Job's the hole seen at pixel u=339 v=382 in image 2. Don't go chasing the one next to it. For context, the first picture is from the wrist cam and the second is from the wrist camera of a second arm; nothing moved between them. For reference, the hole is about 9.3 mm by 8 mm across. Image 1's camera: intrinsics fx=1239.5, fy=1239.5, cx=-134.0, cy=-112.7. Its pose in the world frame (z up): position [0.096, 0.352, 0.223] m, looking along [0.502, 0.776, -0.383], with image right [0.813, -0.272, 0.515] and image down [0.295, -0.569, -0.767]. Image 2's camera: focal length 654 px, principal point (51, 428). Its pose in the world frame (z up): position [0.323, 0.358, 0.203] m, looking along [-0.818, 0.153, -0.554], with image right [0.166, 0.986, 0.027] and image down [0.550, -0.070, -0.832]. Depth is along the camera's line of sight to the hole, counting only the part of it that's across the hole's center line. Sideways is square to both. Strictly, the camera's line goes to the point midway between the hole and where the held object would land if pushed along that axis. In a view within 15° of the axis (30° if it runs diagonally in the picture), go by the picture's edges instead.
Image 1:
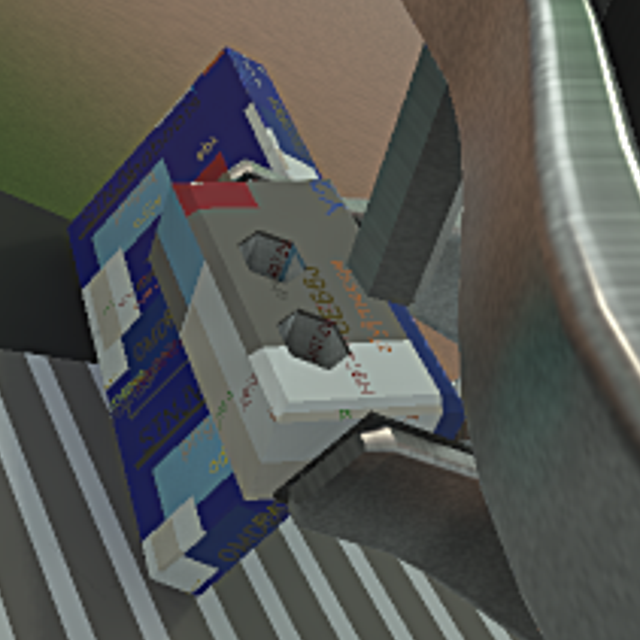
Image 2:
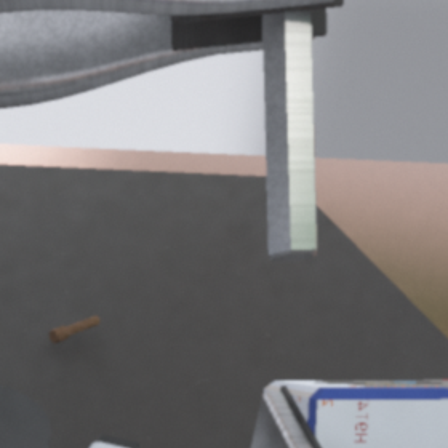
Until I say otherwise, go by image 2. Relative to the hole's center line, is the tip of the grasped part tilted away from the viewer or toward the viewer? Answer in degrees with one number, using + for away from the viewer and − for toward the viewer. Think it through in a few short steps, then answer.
If it were straight, the grasped part would be seen about 97° from end-on
It's seen about 101° from end-on
Its back end leans 101 - 97 = 4° away from the viewer, so its tip points toward the viewer
So: -4
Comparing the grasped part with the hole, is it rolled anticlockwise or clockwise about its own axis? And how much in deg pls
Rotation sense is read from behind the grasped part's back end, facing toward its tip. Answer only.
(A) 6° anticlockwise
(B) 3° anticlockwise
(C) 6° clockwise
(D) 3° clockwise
A
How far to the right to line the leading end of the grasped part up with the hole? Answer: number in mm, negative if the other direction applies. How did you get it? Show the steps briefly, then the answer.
Tip at (293, 257), hole at (339, 382)
Gap along the axis ≈ 21.2 mm
Pushed straight in, it lands at (287, 382)
Its miss has a component of 52.1 px to the left
Scale that way ≈ 6.22 px/mm
Offset = 52.1 / 6.22 = 8.4 mm
So: 8.4
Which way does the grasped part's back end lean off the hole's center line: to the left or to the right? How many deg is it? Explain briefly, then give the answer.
Tip at (293, 257)
30 mm back along its center line: (288, 77)
If it were straight, that would be at (301, 70)
The difference has a component of 13.4 px to the left
At about 6.48 px/mm, that's 13.4 / 6.48 = 2.1 mm
Its back end leans asin(2.1 / 30) = 4° that way, so its tip points to the right
So: 4° left
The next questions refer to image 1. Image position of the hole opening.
(313, 338)
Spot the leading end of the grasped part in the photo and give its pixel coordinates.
(386, 277)
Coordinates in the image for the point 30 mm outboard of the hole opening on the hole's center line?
(387, 163)
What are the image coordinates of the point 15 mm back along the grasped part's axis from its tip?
(422, 183)
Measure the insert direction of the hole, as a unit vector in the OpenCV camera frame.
[-0.09, 0.85, 0.53]
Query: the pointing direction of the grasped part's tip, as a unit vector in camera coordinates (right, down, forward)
[-0.01, 0.82, 0.57]
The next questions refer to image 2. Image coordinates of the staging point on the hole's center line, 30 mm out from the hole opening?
(349, 201)
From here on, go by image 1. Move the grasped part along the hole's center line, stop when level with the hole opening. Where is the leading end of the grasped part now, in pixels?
(331, 398)
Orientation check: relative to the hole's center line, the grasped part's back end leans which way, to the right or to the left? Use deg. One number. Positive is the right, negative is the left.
-2
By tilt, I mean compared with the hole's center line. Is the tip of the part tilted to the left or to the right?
The tip is tilted to the right.
